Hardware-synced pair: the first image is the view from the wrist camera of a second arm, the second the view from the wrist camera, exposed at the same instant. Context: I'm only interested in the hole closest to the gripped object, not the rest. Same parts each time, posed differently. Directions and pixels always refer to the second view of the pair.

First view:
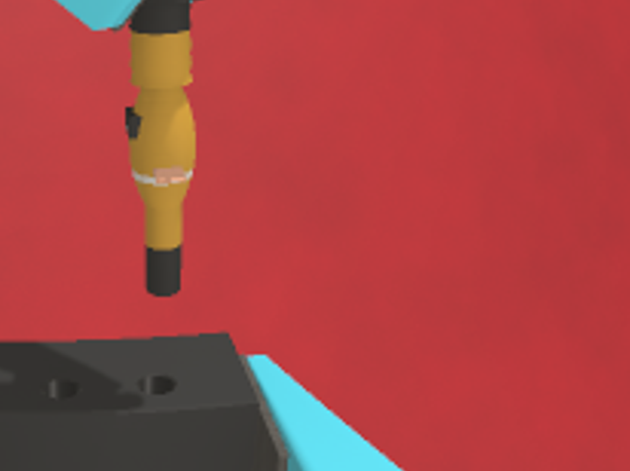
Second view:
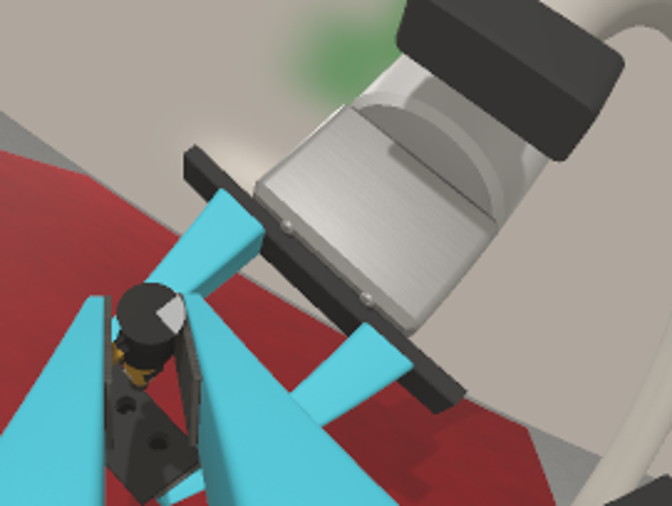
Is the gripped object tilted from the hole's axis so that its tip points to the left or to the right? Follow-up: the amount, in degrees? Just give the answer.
left, 3°
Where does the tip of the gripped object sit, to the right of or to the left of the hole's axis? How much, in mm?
right, 3.9 mm

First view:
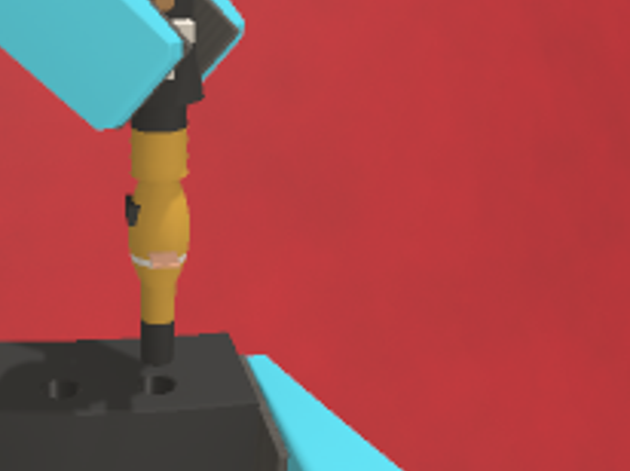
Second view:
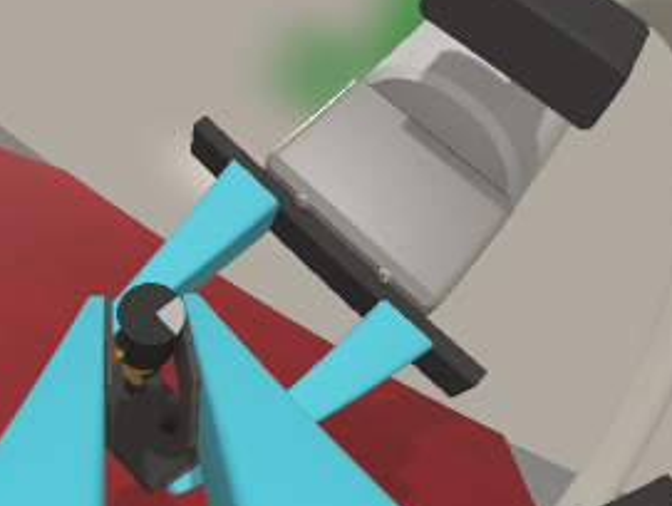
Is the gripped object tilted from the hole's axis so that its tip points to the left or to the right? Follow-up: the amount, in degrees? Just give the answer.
0°
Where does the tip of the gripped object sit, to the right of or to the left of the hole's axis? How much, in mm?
right, 0.3 mm

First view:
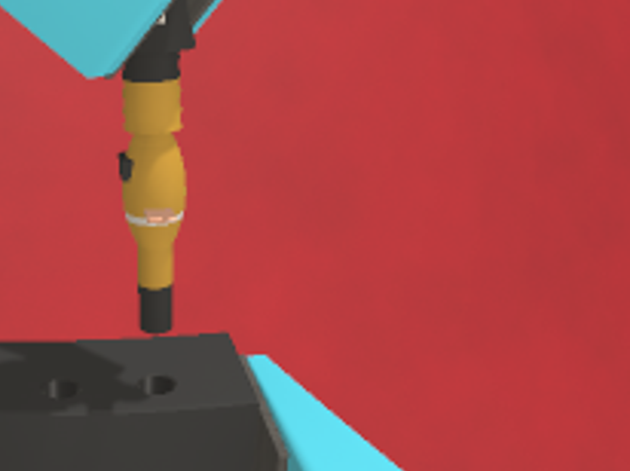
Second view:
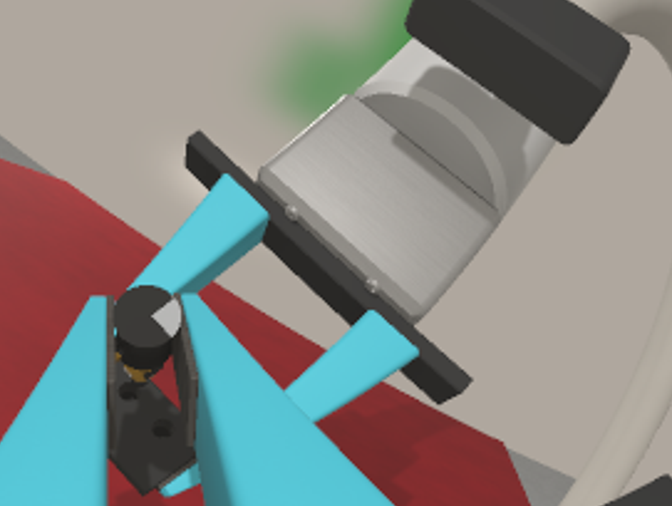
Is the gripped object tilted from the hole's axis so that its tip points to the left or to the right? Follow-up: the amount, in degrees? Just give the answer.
right, 1°
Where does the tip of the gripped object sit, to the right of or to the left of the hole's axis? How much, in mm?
right, 2.6 mm
